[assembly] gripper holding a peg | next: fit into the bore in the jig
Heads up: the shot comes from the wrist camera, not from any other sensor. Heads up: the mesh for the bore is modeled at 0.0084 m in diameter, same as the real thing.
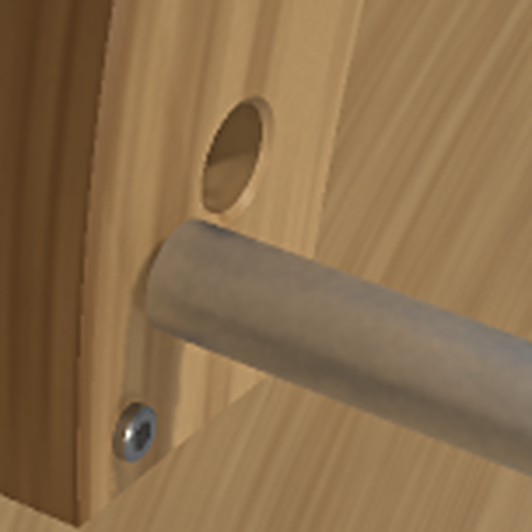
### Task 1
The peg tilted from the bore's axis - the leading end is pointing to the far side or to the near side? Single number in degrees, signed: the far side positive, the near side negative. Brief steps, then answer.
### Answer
If it were straight, the peg would be seen about 60° from end-on
It's seen about 61° from end-on
Its rear end leans 61 - 60 = 1° to the far side, so its leading end points to the near side
=> -1
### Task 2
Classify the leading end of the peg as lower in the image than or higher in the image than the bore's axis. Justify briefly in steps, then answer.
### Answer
Leading end at (179, 274), bore at (238, 161)
Gap along the axis ≈ 1.3 mm
Pushed straight in, it lands at (165, 270)
Its miss has a component of 126.4 px toward the bottom of the picture
Scale that way ≈ 14.28 px/mm
Offset = 126.4 / 14.28 = 8.9 mm
=> Lower
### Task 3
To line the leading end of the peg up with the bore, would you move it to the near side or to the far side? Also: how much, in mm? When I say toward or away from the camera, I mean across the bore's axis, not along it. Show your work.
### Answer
Leading end at (179, 274), bore at (238, 161)
Gap along the axis ≈ 1.3 mm
Pushed straight in, it lands at (165, 270)
Its miss has a component of 33.6 px to the near side
Scale that way ≈ 6.53 px/mm
Offset = 33.6 / 6.53 = 5.1 mm
=> Far side, 5.1 mm
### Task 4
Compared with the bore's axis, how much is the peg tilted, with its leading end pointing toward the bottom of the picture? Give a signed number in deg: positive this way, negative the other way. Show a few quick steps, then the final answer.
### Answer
Leading end at (179, 274)
20 mm back along its center line: (423, 367)
If it were straight, that would be at (425, 360)
The difference has a component of 7.8 px toward the bottom of the picture
At about 15.41 px/mm, that's 7.8 / 15.41 = 0.5 mm
Its rear end leans asin(0.5 / 20) = 1° that way, so its leading end points toward the top of the picture
=> -1
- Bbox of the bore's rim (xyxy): [206, 105, 269, 216]
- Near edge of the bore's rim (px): (213, 150)
